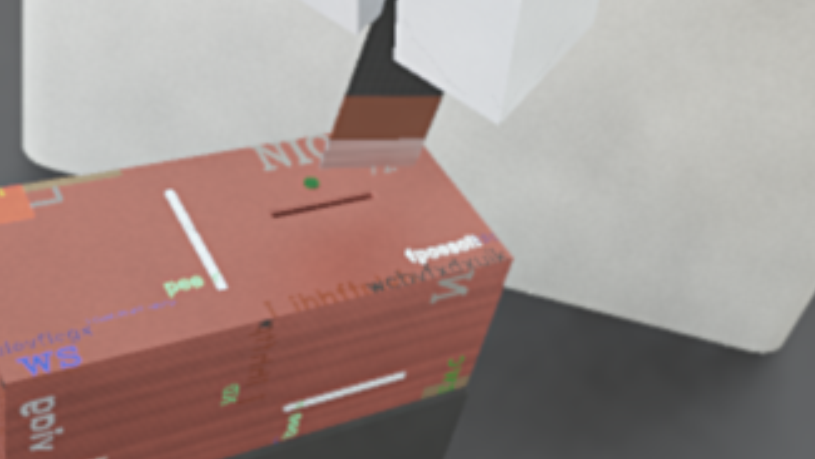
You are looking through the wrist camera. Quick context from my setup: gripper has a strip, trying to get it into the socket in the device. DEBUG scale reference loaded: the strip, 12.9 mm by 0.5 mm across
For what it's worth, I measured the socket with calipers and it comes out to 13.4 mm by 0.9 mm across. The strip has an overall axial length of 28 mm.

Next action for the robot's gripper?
Swing the strip's tail end 6.2 deg left and 4.9 deg toward the camera, pivoting on its bottom. Twist it 2.9 deg counterclockwise, as seen from its tail end. Move the strip 4 mm left and 3 mm toward the camera. Then push it straight in.
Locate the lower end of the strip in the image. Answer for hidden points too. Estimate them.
(367,166)
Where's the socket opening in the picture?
(324,203)
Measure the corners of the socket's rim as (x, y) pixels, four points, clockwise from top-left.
(271,211), (371,191), (375,196), (274,216)
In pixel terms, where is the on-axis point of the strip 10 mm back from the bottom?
(394,96)
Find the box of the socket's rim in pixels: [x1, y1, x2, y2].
[271, 191, 375, 216]
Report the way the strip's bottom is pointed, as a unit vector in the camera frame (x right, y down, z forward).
[-0.30, 0.76, 0.57]
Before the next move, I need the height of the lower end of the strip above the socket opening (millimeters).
5 mm
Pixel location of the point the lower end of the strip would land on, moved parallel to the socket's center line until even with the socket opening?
(360,196)
